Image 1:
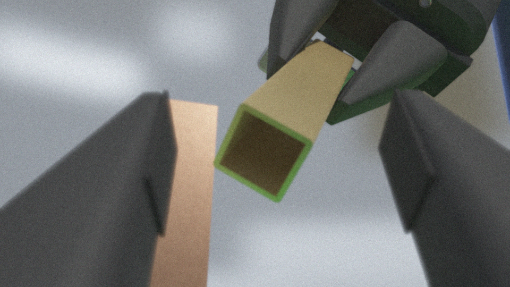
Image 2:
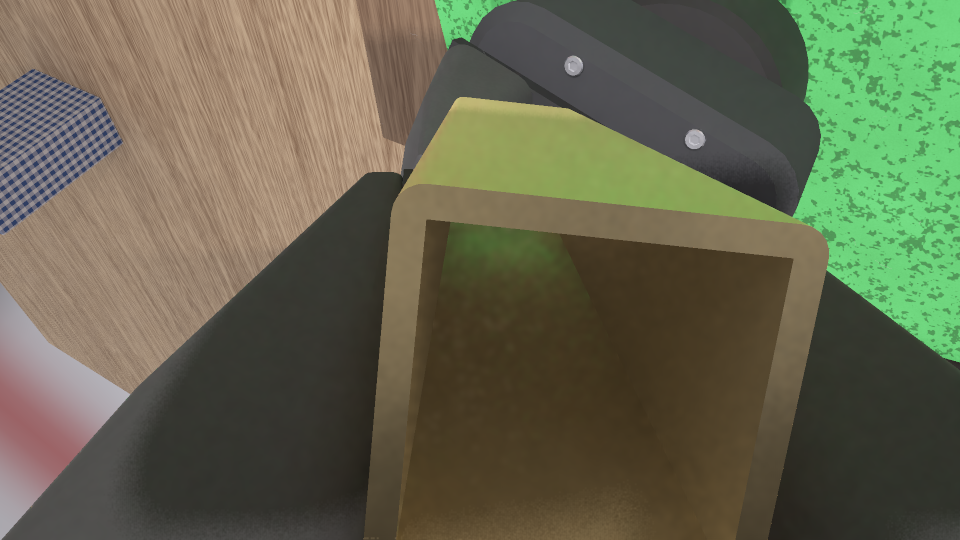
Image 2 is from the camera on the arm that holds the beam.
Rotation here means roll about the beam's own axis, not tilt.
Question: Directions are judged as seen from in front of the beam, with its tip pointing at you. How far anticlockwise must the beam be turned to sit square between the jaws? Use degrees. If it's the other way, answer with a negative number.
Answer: -6.6
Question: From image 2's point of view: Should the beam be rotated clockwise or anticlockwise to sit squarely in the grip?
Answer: Anticlockwise
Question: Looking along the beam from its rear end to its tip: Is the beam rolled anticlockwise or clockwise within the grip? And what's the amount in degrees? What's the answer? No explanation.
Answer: Clockwise, 6.6 deg
